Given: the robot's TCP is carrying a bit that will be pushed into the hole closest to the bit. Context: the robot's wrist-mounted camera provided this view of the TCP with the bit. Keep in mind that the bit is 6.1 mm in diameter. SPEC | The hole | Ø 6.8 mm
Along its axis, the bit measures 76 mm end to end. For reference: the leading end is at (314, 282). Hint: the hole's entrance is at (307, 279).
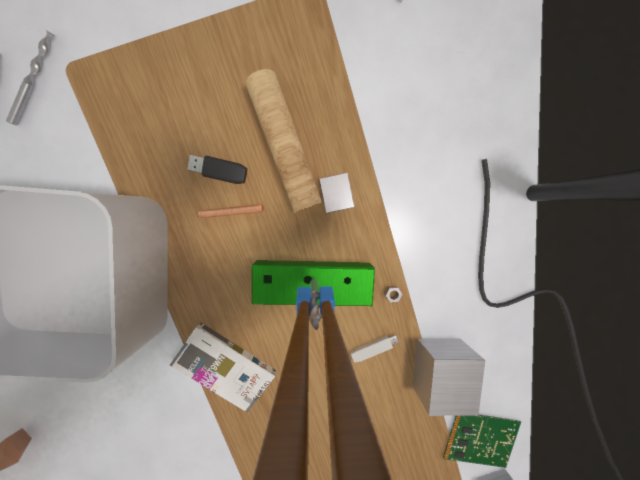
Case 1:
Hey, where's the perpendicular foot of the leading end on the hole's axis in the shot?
(307, 281)
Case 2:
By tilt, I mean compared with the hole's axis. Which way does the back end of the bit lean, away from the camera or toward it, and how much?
Toward the camera, 3 degrees.
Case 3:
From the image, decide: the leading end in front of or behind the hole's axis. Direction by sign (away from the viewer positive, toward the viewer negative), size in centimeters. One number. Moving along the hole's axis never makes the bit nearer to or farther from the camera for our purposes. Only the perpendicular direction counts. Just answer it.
0.07
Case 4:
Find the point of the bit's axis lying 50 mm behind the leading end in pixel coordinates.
(315, 304)
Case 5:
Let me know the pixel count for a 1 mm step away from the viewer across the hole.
1.2
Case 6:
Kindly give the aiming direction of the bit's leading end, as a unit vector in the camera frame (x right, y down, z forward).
[-0.04, -0.08, 1.00]
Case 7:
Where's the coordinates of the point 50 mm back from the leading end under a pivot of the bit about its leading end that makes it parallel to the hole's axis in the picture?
(315, 308)
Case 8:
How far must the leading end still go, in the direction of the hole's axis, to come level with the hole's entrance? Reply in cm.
Can't tell exactly at this size: probably 0.00 to 1.10 cm. A closer look would help.
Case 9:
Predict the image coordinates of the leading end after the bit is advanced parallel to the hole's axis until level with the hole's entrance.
(314, 280)
